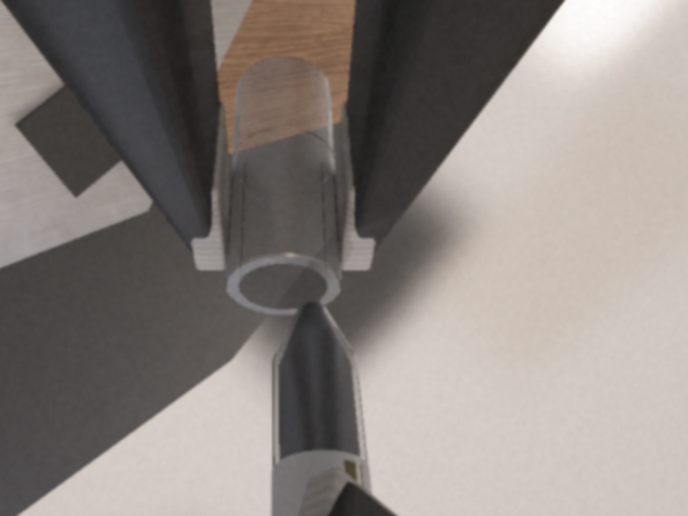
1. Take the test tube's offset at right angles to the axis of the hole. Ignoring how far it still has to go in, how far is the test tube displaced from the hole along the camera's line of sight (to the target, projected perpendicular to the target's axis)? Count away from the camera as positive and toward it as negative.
+1.1 mm
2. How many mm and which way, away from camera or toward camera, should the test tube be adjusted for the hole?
1.1 mm toward the camera.
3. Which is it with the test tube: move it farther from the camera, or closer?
Move it closer to the camera, 1.1 mm.
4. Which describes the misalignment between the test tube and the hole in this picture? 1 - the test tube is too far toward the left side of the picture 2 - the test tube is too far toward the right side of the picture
2
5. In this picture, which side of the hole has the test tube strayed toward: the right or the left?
It has strayed toward the right.
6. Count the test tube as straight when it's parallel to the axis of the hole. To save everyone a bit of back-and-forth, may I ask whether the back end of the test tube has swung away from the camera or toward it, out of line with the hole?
Toward
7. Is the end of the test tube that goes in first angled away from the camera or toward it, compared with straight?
away
